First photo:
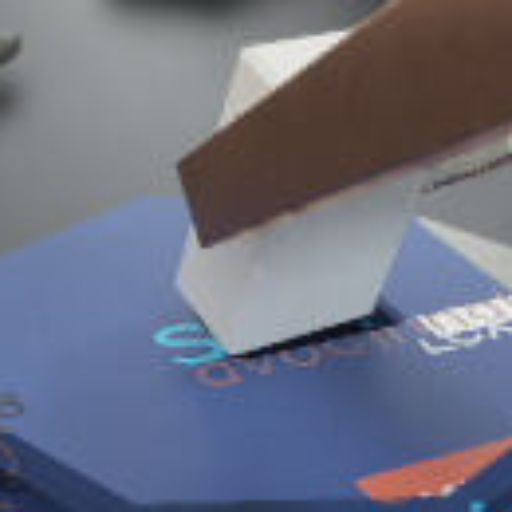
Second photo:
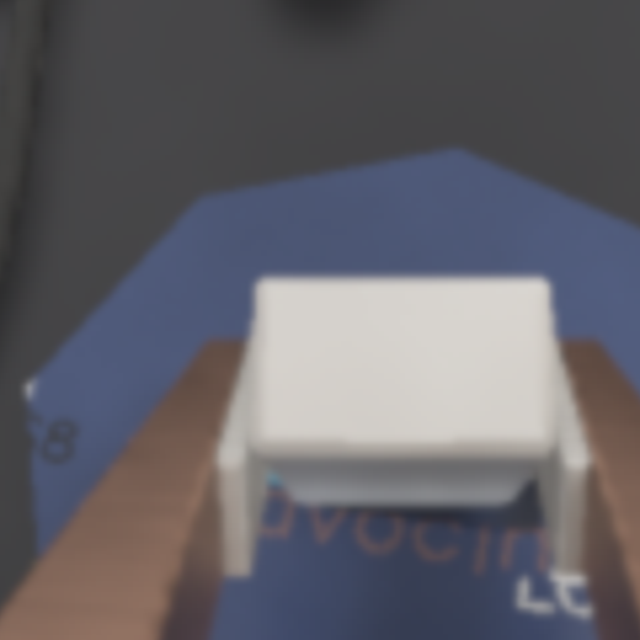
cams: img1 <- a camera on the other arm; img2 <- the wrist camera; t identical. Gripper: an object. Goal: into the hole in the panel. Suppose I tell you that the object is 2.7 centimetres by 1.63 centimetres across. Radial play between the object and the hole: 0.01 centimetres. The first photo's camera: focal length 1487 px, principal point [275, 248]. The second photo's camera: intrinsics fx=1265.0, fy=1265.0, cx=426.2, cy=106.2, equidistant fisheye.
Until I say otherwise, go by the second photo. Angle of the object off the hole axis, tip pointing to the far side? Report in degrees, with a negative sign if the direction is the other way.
+20
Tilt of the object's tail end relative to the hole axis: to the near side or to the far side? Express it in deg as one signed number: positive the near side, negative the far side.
+20
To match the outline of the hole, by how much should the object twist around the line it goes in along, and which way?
Clockwise, 10°.
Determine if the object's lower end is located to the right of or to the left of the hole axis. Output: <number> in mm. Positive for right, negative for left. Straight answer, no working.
-4.1
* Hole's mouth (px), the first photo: [298, 314]
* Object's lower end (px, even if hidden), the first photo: [273, 302]
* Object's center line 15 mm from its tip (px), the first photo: [298, 228]
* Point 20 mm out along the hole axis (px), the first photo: [301, 194]
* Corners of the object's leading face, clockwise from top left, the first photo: [181, 290], [312, 254], [362, 314], [230, 354]
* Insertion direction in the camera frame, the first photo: [-0.02, 0.90, 0.44]
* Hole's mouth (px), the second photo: [437, 455]
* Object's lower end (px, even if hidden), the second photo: [402, 438]
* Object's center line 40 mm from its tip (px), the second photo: [402, 374]
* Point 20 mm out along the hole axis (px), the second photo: [434, 372]
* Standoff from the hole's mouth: 3.0 mm
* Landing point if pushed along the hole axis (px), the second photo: [403, 450]
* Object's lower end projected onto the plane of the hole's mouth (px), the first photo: [273, 319]
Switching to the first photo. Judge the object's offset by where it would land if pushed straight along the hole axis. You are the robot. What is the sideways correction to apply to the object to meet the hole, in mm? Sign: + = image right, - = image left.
+3.8 mm
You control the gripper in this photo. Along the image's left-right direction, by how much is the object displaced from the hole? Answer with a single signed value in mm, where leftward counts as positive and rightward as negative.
+3.8 mm
